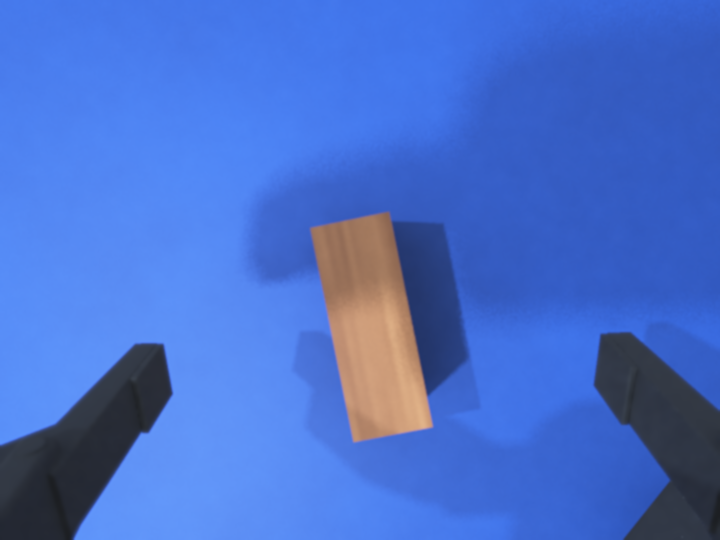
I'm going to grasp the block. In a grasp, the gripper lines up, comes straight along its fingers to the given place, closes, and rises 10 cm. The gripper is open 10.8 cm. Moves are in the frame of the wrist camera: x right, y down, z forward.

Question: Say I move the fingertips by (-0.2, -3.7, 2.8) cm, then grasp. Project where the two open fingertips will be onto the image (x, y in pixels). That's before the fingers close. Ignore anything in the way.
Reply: (193, 233) and (547, 222)

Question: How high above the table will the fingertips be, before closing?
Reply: 2.7 cm

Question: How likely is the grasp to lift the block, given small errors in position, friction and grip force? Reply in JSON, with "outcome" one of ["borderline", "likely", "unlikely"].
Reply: {"outcome": "likely"}
